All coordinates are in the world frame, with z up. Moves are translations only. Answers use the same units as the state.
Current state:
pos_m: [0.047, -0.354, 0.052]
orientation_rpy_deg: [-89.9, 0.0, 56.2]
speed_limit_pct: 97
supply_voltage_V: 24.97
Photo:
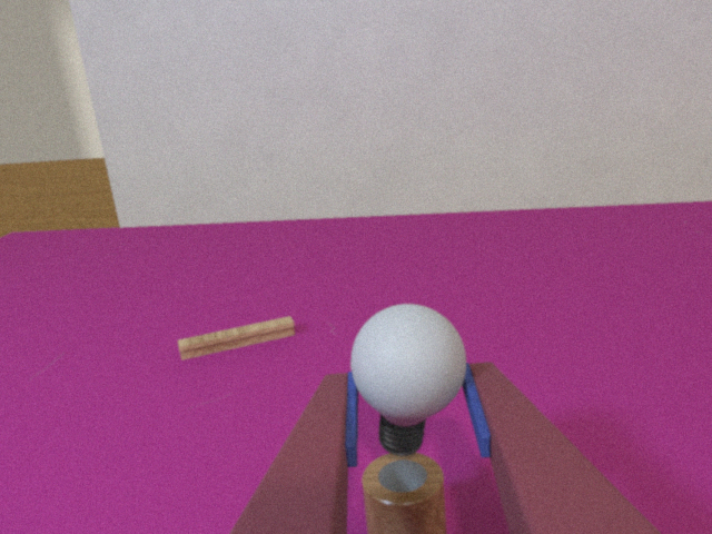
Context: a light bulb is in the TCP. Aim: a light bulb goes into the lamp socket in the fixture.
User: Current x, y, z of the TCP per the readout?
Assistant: [0.047, -0.354, 0.052]
